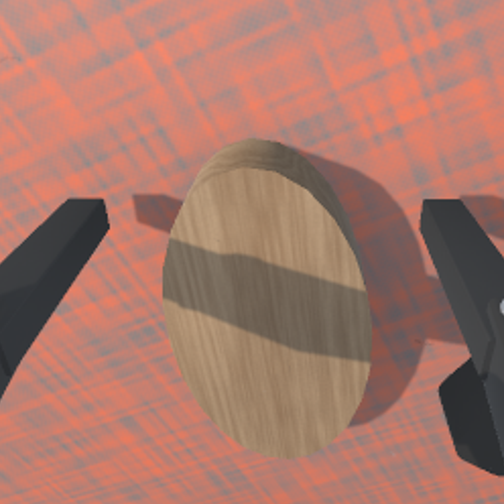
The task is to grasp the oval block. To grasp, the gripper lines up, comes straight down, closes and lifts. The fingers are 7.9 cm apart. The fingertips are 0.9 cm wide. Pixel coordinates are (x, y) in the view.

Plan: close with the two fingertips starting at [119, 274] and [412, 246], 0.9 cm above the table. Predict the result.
It's held firmly, and lifts cleanly.
